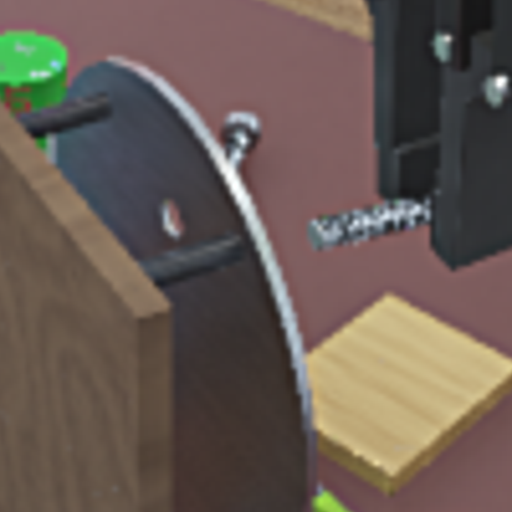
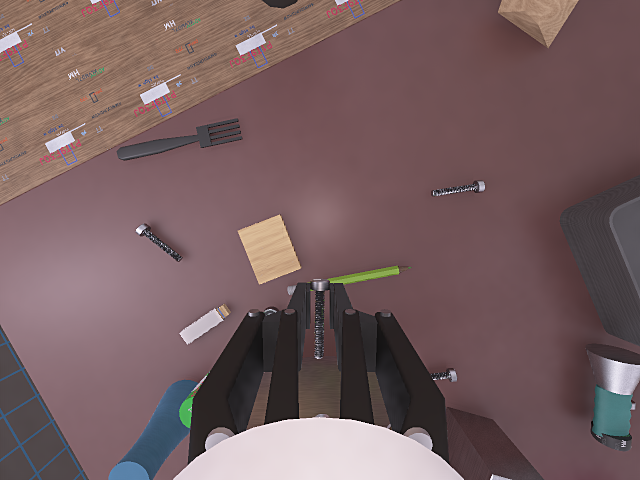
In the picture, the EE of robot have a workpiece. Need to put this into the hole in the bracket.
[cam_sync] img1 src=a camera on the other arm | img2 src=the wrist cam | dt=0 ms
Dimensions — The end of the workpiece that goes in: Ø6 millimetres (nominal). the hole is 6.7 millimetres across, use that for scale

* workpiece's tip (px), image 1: [314, 235]
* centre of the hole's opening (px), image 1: [181, 215]
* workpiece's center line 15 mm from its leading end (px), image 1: [385, 219]
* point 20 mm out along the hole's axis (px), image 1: [282, 183]
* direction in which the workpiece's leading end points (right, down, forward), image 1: [-0.90, 0.19, -0.40]
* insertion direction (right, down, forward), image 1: [-0.87, 0.28, -0.40]
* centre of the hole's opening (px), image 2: [322, 419]
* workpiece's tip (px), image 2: [318, 356]
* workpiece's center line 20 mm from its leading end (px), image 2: [319, 322]
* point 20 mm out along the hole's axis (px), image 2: [320, 384]
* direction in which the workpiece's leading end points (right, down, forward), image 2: [-0.02, 1.00, -0.01]
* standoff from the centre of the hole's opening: 28.0 mm
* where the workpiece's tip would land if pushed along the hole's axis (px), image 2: [320, 402]
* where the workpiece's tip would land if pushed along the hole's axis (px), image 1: [178, 280]

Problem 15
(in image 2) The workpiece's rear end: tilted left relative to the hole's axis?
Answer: no

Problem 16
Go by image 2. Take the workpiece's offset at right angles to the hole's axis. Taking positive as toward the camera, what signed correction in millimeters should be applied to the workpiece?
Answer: +14.6 mm

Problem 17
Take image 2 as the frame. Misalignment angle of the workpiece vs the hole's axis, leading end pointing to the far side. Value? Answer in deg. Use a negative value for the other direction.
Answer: -4
